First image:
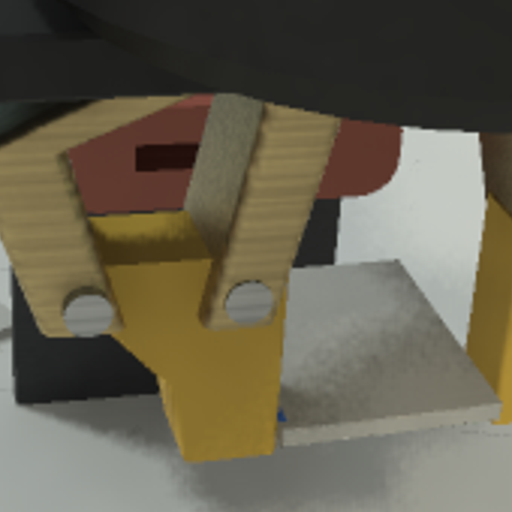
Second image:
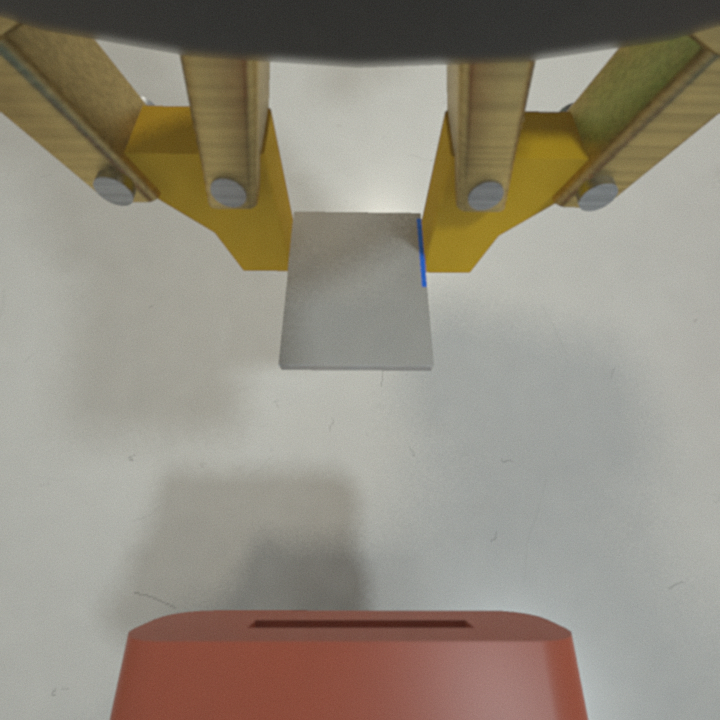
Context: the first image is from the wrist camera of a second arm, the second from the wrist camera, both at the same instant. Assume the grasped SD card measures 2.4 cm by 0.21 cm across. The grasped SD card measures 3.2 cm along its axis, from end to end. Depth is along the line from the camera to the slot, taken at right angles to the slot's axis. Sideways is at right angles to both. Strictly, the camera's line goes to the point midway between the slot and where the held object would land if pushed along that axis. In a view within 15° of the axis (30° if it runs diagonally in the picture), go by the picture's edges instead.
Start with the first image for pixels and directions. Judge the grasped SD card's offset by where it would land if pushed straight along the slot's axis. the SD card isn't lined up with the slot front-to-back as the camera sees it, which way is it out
back, away from the camera
